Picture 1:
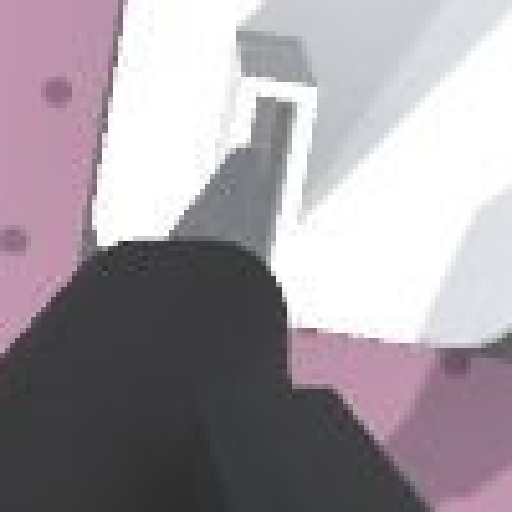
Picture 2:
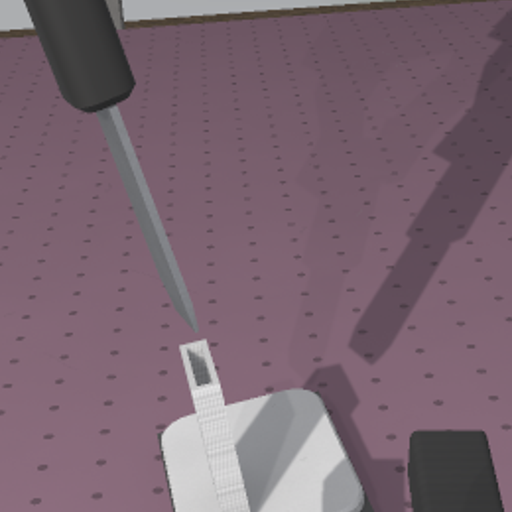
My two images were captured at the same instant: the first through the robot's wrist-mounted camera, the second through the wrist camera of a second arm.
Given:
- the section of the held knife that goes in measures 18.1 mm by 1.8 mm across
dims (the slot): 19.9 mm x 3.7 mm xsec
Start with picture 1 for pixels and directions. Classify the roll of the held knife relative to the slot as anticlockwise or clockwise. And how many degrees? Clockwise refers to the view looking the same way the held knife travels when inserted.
11 deg anticlockwise

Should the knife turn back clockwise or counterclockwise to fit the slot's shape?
clockwise

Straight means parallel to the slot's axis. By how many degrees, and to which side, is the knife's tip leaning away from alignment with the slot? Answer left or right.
6 degrees, right

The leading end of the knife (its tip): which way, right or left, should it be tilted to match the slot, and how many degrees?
Left, 6°

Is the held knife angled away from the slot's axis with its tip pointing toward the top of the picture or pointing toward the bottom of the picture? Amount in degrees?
1 deg down

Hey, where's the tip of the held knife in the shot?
(259, 242)

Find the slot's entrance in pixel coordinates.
(258, 212)

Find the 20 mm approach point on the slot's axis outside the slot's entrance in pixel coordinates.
(265, 255)

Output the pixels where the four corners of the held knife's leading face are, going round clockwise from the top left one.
(250, 155), (261, 155), (268, 329), (257, 329)

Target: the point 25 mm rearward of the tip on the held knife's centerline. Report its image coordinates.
(229, 297)

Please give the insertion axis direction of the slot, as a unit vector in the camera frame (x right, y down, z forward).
[0.09, -0.11, 0.99]

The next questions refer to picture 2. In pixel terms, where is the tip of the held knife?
(187, 320)

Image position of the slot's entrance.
(198, 364)

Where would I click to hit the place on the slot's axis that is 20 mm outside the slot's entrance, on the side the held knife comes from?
(180, 289)

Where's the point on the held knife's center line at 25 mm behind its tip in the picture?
(151, 226)

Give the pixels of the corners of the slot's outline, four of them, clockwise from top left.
(185, 347), (200, 343), (212, 382), (196, 386)

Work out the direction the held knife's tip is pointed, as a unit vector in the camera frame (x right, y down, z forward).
[0.29, 0.84, 0.46]

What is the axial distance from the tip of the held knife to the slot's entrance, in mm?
12

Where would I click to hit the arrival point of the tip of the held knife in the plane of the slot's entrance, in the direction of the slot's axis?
(198, 365)

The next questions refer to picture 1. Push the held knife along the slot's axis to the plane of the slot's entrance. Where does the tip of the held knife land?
(256, 217)
